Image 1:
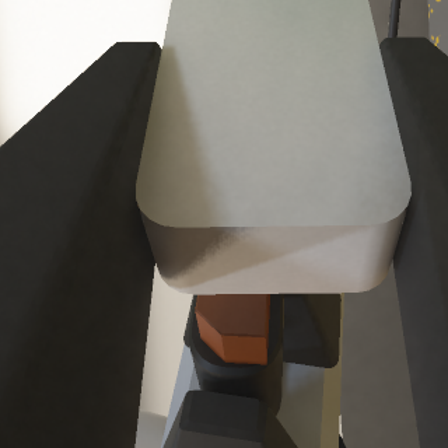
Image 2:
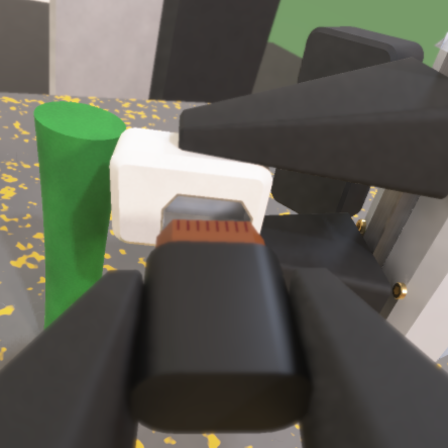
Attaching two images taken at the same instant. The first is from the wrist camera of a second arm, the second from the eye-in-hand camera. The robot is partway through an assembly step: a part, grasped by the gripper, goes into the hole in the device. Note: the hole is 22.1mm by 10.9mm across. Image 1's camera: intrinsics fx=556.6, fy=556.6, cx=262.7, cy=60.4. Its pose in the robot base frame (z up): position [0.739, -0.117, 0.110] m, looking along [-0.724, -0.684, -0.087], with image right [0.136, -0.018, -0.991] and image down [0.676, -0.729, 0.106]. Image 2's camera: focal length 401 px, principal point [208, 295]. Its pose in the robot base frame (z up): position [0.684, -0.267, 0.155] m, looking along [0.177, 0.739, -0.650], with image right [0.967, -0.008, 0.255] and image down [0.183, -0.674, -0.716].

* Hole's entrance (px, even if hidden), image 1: [282, 187]
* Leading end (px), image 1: [235, 262]
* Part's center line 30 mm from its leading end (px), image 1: [243, 344]
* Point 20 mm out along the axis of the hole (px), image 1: [281, 262]
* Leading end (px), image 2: [210, 241]
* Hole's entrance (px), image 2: [207, 218]
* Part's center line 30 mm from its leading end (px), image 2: [219, 358]
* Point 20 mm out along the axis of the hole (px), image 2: [207, 267]
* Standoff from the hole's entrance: 20.5 mm
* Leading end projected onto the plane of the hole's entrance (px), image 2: [209, 193]
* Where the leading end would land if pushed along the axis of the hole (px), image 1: [227, 186]

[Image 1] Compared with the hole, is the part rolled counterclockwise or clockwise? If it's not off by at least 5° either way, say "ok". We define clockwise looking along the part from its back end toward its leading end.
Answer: ok

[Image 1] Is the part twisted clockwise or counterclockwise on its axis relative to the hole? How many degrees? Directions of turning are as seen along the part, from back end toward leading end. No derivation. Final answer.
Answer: Counterclockwise, 3°

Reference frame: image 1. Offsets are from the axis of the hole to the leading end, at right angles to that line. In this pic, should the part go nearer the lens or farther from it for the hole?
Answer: Nearer

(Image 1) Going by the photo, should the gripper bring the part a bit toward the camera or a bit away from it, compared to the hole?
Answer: A bit toward the camera, 0.7 mm.

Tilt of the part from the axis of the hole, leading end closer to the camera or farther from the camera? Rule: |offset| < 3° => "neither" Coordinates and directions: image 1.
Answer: neither

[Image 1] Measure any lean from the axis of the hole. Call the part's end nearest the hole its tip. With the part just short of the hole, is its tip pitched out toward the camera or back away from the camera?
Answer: Back away from the camera

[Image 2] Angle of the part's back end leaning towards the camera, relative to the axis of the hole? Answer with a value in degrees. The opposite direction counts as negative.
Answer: 0
